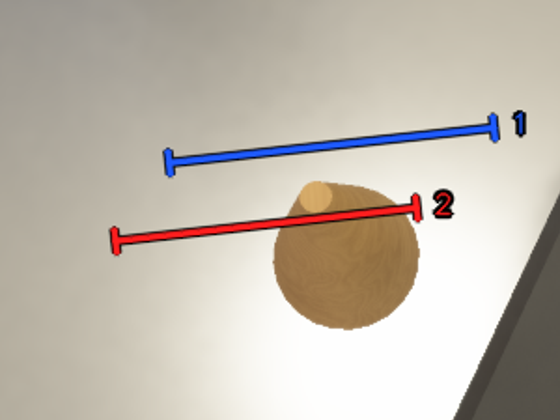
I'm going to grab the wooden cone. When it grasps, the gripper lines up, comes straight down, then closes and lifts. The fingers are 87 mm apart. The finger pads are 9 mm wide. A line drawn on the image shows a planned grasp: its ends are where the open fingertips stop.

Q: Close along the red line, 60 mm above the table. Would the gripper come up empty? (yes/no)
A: no
